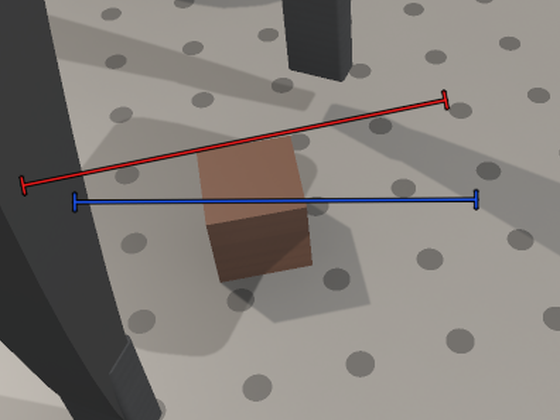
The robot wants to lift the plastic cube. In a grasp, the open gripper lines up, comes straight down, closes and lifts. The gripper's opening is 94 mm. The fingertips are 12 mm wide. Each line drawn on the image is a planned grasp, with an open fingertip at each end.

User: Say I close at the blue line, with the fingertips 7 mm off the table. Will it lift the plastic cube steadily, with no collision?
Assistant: Yes.
